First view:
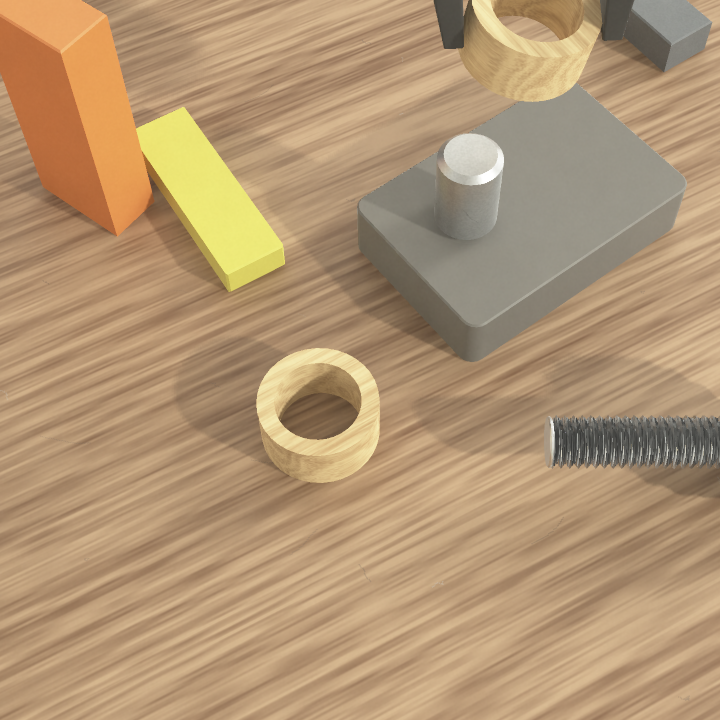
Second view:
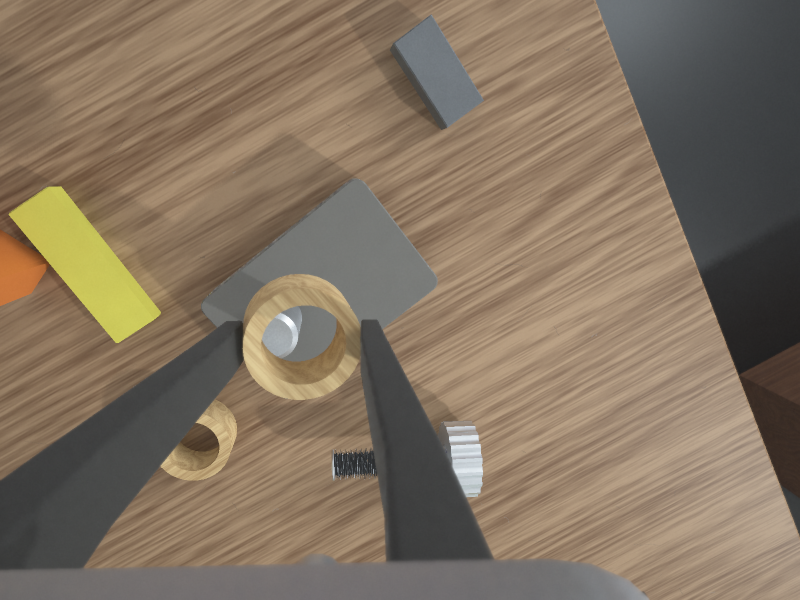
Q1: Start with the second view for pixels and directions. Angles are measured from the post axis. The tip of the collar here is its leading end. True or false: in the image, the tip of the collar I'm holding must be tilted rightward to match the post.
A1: True
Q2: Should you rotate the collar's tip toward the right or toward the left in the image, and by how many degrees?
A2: Toward the right, 9°
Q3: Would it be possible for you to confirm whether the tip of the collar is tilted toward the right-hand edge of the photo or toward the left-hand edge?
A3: It is tilted toward the left-hand edge.
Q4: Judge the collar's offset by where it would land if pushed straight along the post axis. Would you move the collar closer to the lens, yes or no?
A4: No
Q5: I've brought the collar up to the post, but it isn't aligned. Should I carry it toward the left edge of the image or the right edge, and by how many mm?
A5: The left edge, 8.1 mm
